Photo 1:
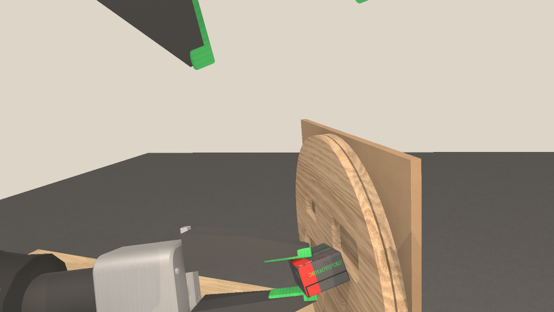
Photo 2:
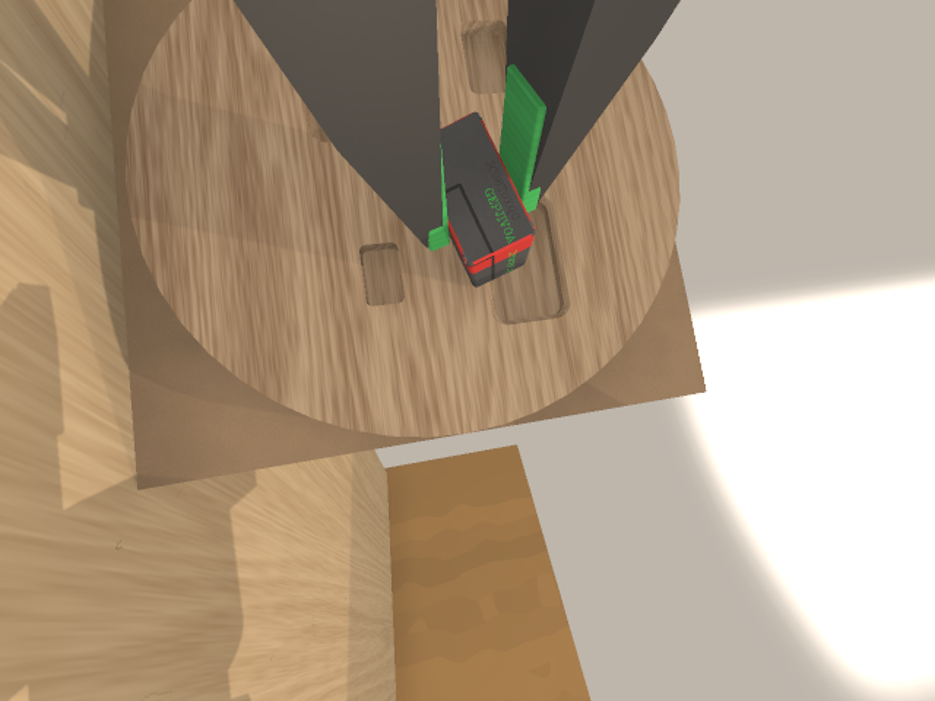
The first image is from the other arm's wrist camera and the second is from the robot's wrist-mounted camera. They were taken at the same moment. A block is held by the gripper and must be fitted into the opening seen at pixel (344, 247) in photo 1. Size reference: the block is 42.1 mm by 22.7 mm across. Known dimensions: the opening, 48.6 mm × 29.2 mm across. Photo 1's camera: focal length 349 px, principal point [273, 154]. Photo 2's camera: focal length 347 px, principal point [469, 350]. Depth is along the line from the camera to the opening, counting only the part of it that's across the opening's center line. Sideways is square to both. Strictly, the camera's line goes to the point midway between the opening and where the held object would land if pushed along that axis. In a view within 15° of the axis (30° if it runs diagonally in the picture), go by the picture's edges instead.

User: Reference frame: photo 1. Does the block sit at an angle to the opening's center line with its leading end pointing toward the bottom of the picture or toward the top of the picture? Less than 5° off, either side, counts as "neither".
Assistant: up

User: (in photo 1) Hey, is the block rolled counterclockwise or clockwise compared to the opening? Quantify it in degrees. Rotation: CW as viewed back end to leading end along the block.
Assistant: counterclockwise, 16°

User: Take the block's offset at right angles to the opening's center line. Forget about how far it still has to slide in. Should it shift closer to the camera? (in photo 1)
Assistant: Yes
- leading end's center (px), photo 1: [336, 260]
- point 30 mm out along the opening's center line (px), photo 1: [305, 254]
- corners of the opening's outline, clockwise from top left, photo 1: [331, 217], [356, 243], [358, 282], [333, 250]
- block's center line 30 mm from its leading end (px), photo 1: [301, 274]
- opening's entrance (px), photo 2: [522, 258]
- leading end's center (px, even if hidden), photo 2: [477, 229]
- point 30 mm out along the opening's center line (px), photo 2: [546, 223]
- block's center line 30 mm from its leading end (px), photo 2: [473, 193]
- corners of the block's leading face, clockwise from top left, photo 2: [432, 195], [480, 171], [524, 263], [475, 286]
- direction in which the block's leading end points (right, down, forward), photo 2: [0.07, 0.02, 1.00]
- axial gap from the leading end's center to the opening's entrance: 2 mm
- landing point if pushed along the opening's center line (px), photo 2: [477, 231]
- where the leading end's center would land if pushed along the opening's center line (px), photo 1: [338, 259]

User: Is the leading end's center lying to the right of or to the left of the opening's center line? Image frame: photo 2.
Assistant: left

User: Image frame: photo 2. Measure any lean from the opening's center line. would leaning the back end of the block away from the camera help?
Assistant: yes

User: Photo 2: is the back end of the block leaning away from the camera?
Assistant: no
